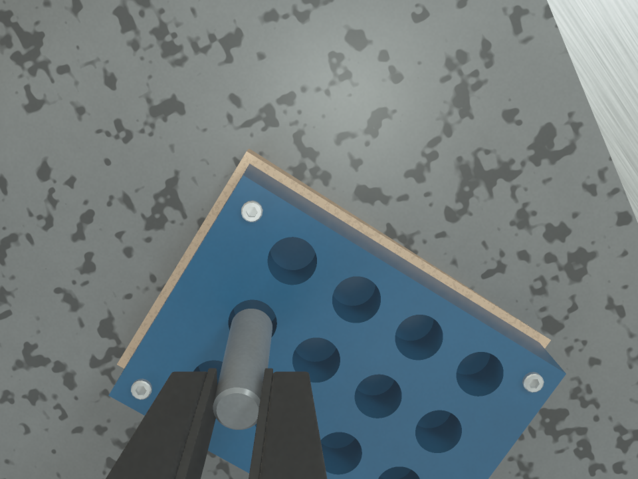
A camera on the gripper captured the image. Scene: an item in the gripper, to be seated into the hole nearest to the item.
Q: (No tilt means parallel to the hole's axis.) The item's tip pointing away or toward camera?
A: toward

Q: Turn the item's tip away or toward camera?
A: away
